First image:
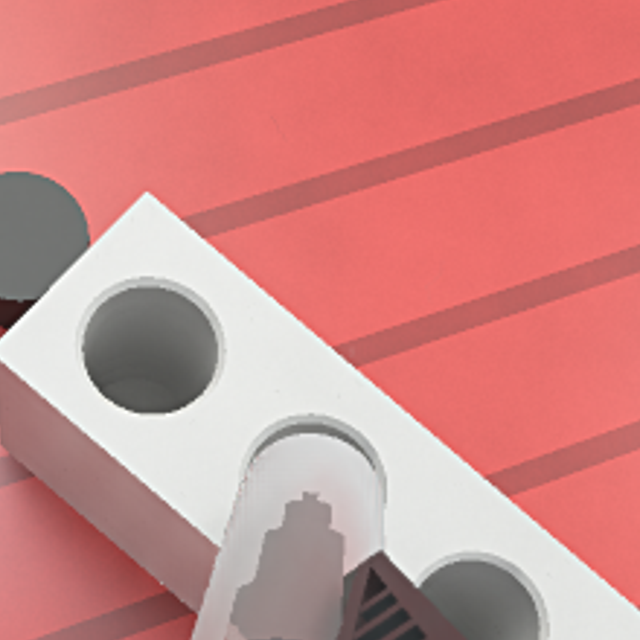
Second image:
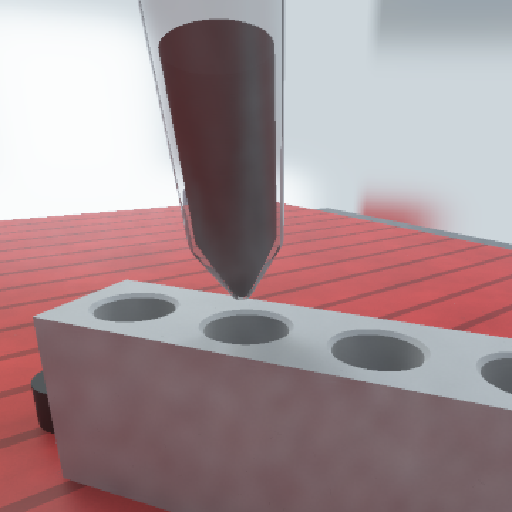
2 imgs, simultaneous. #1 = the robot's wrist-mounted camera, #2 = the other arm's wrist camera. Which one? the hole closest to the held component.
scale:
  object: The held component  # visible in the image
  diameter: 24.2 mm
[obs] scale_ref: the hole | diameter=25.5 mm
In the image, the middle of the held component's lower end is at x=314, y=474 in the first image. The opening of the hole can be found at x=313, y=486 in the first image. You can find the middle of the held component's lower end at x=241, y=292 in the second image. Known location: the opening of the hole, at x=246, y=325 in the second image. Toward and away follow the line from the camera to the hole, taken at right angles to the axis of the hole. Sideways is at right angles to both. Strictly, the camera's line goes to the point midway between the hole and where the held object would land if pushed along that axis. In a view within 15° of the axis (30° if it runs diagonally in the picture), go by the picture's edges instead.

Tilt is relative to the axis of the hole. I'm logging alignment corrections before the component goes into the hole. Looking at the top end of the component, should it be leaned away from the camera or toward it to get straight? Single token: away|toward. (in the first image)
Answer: away

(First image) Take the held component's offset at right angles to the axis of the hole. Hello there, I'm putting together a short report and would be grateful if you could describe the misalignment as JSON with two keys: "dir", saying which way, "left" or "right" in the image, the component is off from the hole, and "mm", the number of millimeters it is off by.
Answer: {"dir": "left", "mm": 1.0}

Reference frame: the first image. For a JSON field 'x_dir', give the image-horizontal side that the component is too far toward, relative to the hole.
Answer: left

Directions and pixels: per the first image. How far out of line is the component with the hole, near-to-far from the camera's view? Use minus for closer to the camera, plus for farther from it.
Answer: -1.5 mm

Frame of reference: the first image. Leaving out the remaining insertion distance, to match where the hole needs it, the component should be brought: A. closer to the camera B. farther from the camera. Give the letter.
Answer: B
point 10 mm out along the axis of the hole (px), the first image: x=322, y=471
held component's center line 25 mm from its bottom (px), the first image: x=309, y=510
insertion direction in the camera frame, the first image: [-0.16, 0.21, 0.97]
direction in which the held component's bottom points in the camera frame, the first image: [0.04, -0.30, 0.95]
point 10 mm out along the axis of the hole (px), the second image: x=246, y=293
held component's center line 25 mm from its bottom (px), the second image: x=235, y=225
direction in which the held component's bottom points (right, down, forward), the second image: [-0.03, 0.57, 0.82]
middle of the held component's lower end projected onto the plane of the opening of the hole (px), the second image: x=242, y=327
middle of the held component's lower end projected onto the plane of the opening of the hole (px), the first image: x=304, y=489
